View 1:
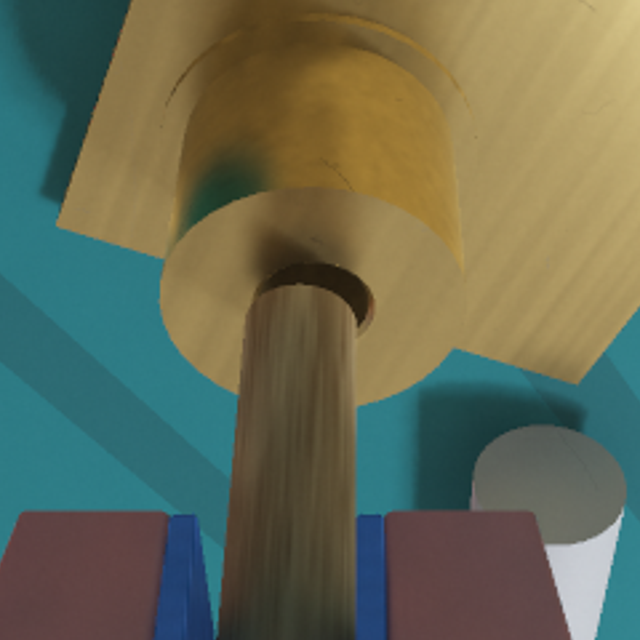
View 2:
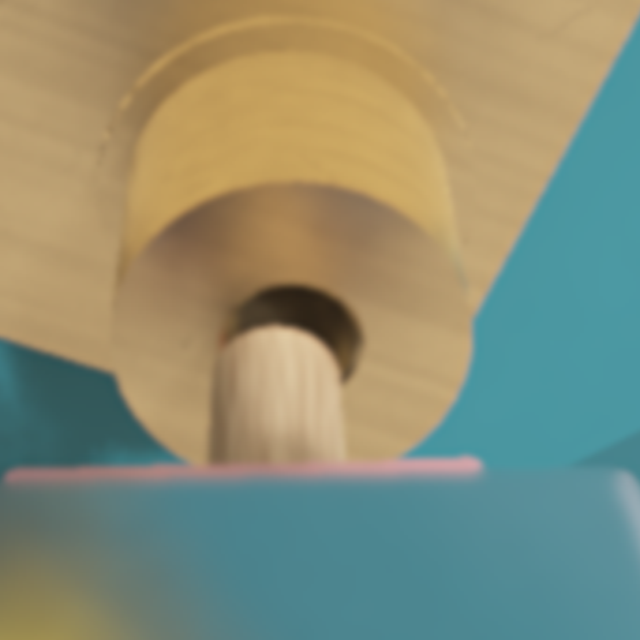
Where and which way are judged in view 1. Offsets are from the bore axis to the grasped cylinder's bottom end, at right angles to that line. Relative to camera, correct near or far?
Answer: Far
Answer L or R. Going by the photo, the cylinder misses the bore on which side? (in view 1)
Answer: L
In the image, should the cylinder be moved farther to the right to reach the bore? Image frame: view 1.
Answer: Yes
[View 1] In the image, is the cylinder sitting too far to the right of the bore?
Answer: No
